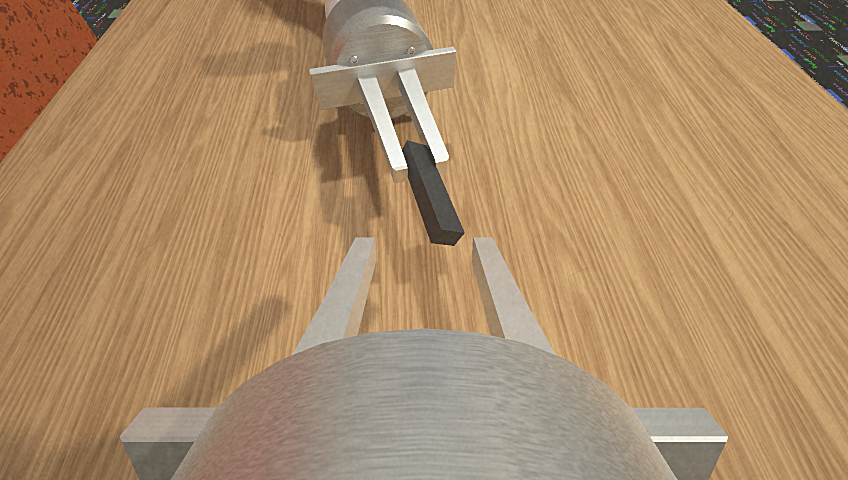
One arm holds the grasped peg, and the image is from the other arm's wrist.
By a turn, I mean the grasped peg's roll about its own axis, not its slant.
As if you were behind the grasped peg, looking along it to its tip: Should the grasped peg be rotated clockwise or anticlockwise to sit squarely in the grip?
Clockwise
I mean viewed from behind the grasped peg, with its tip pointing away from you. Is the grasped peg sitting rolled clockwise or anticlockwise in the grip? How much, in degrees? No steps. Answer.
Anticlockwise, 29.7 degrees
